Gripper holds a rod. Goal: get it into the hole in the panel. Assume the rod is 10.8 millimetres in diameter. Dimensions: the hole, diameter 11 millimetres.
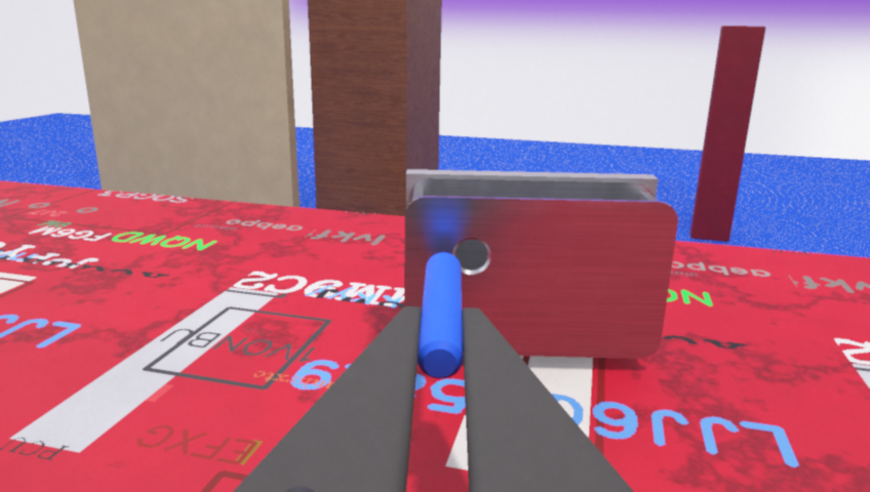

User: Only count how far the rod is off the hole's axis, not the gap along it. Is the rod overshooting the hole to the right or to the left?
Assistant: left
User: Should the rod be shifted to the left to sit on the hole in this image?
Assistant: No
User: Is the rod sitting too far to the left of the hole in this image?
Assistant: Yes
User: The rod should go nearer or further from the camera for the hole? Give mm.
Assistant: Further, 0.7 mm.
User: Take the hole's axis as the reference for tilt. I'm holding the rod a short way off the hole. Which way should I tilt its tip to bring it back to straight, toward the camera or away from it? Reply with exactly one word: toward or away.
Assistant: away
